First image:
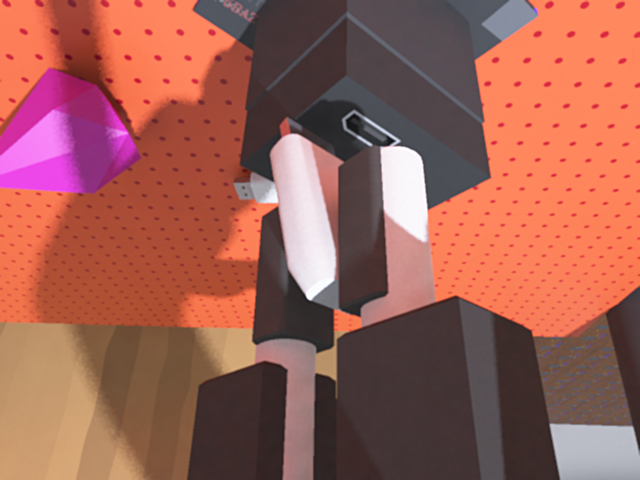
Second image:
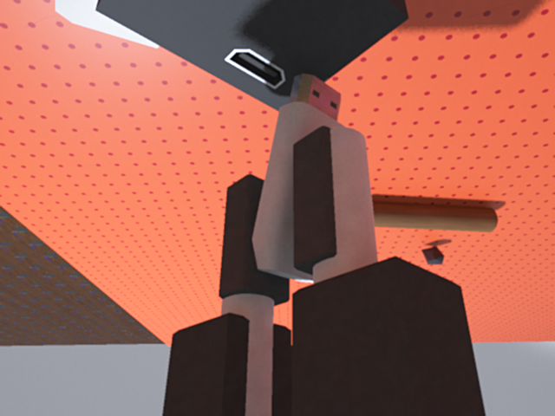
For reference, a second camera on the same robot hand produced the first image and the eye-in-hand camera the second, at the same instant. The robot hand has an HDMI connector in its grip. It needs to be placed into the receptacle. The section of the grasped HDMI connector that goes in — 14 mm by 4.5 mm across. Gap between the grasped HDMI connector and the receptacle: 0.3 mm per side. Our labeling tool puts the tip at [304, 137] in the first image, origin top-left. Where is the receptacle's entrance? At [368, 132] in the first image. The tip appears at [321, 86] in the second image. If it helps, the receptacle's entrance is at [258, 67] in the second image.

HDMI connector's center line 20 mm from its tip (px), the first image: [317, 193]
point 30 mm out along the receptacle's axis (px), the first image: [370, 239]
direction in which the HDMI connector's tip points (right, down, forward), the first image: [-0.16, -0.72, 0.67]
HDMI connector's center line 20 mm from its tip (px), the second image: [307, 161]
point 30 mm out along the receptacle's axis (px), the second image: [257, 170]
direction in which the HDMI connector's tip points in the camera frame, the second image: [0.19, -0.95, 0.25]
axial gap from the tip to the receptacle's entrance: 0.0042 m
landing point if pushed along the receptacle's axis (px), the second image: [320, 73]
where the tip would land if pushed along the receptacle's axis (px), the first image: [305, 124]
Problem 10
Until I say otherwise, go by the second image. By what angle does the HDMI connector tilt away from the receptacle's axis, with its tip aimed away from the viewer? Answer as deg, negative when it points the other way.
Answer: -13
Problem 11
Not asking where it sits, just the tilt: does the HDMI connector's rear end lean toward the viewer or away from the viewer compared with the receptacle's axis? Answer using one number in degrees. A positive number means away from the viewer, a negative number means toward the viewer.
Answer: 13
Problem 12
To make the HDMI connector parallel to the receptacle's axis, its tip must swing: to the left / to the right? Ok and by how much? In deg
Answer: 12 degrees left
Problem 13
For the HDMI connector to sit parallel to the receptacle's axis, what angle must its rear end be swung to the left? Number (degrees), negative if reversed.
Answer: -12
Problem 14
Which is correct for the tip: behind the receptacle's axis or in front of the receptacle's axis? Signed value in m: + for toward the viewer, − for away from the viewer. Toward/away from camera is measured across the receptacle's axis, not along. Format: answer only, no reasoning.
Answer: -0.0030
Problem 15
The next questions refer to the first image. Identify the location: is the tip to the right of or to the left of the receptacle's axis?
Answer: left
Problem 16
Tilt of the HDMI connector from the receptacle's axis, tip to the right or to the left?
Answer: left
